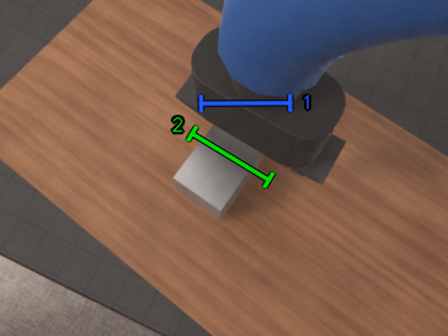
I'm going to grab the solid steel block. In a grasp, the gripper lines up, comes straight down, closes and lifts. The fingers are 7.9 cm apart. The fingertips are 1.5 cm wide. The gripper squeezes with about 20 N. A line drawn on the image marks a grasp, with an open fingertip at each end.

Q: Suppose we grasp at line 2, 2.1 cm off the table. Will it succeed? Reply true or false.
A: true
